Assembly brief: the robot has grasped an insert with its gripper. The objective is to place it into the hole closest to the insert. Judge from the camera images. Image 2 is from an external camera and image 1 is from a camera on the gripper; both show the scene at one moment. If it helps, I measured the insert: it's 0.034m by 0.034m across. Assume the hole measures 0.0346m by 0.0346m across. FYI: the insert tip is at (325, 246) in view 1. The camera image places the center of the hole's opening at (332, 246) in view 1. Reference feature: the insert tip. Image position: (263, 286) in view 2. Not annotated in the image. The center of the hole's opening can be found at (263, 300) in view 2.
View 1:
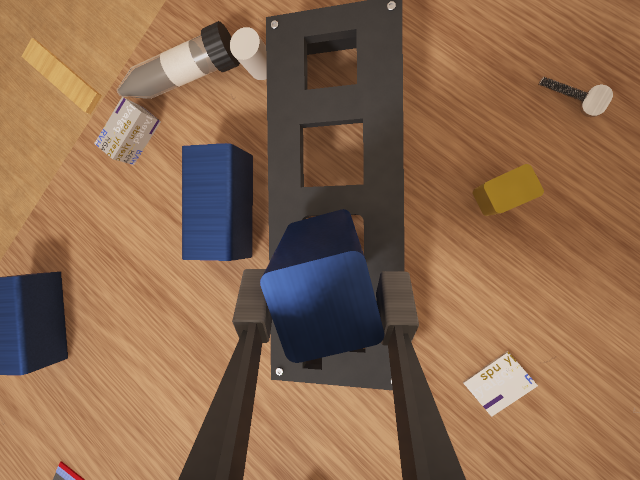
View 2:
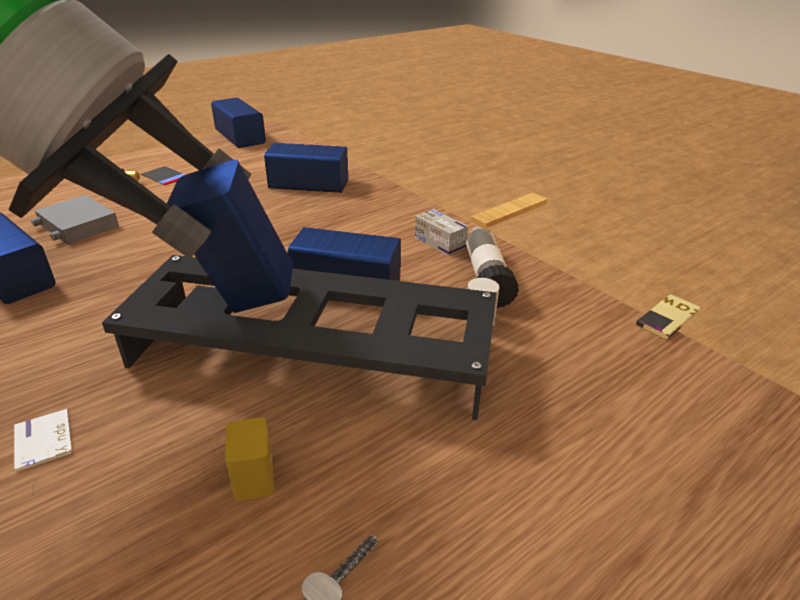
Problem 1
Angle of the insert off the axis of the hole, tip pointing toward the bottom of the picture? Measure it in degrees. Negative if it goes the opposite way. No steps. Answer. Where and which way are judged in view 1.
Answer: -15.0
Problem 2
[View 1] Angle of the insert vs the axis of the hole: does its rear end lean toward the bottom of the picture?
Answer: yes
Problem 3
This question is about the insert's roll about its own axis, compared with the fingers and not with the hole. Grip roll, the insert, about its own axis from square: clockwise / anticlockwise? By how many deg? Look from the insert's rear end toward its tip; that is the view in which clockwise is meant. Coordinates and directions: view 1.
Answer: anticlockwise, 16.2 degrees
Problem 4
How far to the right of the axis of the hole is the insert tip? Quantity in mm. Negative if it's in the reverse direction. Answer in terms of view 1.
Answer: -2.1
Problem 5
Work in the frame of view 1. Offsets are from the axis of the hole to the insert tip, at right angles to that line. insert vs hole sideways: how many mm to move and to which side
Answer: 2.1 mm, right
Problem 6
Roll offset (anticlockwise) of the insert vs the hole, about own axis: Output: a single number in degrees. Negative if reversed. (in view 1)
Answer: 13.0
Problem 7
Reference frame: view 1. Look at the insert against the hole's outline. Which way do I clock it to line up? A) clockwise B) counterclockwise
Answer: A
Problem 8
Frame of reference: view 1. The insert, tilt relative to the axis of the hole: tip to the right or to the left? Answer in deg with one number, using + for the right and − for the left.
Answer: -11.2
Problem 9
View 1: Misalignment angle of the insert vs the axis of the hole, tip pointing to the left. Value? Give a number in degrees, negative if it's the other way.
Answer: 11.2
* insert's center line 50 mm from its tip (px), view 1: (324, 285)
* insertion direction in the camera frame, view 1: [0.22, -0.02, 0.98]
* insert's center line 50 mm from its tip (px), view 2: (220, 215)
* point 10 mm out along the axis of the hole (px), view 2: (261, 285)
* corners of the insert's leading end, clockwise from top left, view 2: (240, 275), (293, 260), (288, 299), (230, 314)
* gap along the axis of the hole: 7.8 mm
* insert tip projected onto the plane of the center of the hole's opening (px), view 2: (264, 298)
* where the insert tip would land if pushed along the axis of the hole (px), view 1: (328, 246)
